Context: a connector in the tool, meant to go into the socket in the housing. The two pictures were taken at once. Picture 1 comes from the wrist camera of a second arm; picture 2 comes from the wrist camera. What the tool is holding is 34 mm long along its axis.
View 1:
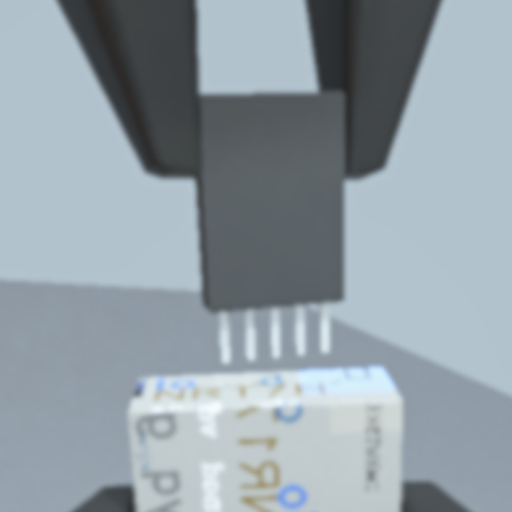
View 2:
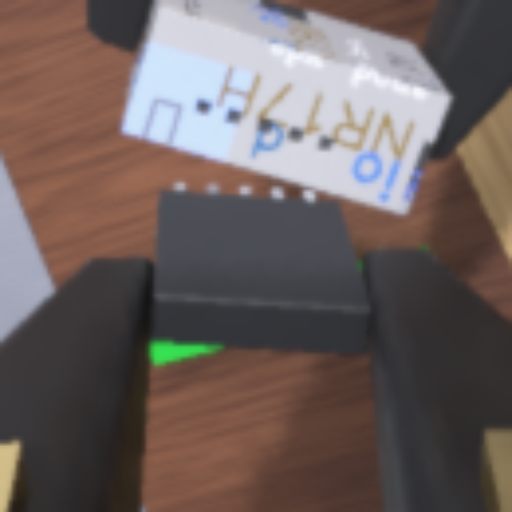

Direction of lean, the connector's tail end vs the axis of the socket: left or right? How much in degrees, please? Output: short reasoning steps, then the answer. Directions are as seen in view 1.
Tip at (275, 356)
30 mm back along its center line: (268, 124)
If it were straight, that would be at (268, 124)
The difference has a component of 0.0 px left
At about 8.03 px/mm, that's 0.0 / 8.03 = 0.0 mm
Its tail end leans asin(0.0 / 30) = 0° that way
So: 0°
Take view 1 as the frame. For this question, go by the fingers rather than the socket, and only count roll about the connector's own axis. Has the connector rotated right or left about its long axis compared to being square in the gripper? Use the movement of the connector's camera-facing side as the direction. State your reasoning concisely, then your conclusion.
Across its tip, its midline runs from (221, 361) to (327, 351)
Square in the fingers, that would run from (223, 363) to (324, 349)
So it's rolled about 7° left
So: Left
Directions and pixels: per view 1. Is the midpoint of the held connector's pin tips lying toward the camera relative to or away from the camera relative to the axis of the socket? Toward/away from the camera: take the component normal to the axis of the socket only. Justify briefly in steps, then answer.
View 1: tip at (275, 356), socket at (277, 383)
View 2: tip at (244, 191), socket at (265, 127)
Let g be the gap along the axis, d the offset away from view 1's camera, and s the offset to the right in view 1
s ≈ -0.1 mm
In view 1 it looks 3.7 mm out along the axis: 0.96 g + 0.29 d = 3.7
In view 2 it looks 6.3 mm out along the axis: 0.29 g + 0.81 d - 0.5 s = 6.3
Solving: g = 1.7 mm, d = 7.1 mm
So: Away
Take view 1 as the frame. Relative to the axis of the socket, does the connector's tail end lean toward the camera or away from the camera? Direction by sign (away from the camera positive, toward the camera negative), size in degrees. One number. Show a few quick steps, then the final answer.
If it were straight, the connector would be seen about 75° from end-on
It's seen about 75° from end-on
Its tail end leans 75 - 75 = 0°
So: 0
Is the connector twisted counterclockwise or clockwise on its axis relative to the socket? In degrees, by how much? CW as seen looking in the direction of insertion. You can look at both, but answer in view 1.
13° counterclockwise
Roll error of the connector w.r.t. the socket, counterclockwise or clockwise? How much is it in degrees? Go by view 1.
13° counterclockwise
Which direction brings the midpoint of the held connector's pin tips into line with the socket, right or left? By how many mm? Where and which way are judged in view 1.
0.1 mm right
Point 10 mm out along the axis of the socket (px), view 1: (274, 307)
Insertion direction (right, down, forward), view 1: [0.03, 0.94, 0.34]
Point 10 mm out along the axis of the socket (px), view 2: (271, 156)
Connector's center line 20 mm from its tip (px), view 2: (253, 263)
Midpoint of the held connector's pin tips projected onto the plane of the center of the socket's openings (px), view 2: (243, 186)
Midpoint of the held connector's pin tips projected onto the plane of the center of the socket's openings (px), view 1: (275, 367)
